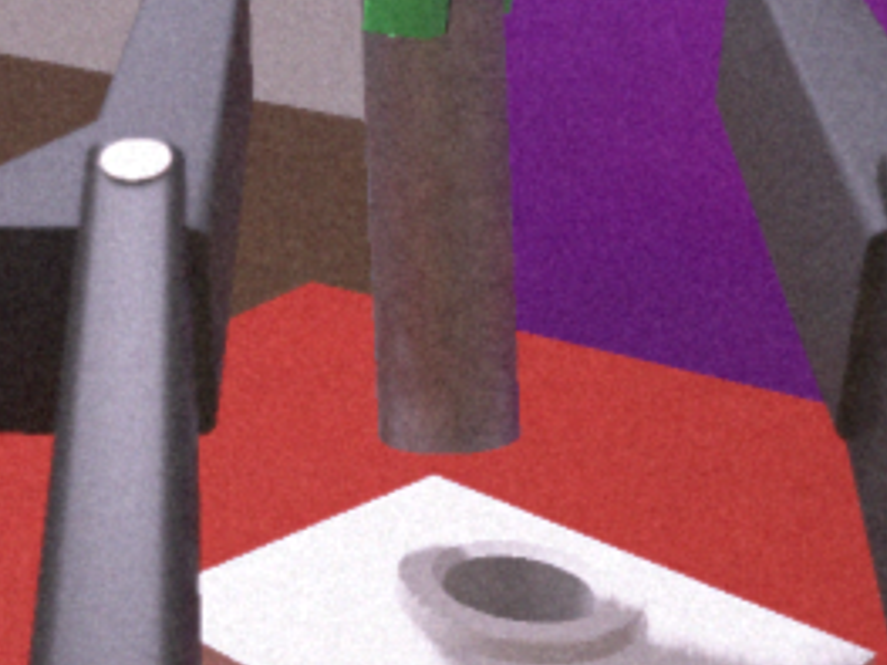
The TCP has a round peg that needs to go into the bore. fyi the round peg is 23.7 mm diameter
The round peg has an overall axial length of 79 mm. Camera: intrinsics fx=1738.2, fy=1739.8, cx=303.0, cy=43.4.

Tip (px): (449, 434)
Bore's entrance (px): (520, 579)
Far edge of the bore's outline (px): (521, 546)
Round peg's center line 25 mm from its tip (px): (443, 286)
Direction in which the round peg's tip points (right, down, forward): [0.04, 1.00, 0.05]
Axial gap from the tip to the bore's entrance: 21.5 mm
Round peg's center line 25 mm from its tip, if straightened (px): (462, 290)
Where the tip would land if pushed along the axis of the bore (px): (438, 555)

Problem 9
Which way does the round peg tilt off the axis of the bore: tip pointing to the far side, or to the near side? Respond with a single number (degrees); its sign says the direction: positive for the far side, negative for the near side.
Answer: -5.3

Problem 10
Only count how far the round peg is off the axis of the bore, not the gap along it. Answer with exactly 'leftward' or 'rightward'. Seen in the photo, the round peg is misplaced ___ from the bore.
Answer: leftward

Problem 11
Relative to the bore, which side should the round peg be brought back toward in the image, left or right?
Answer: Right

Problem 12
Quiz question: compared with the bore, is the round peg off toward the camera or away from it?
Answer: Away from it

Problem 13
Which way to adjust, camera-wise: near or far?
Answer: Near.

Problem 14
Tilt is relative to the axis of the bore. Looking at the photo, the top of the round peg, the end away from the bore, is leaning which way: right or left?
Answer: left

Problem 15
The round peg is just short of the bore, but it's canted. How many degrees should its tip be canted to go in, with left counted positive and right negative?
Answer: +7.6°
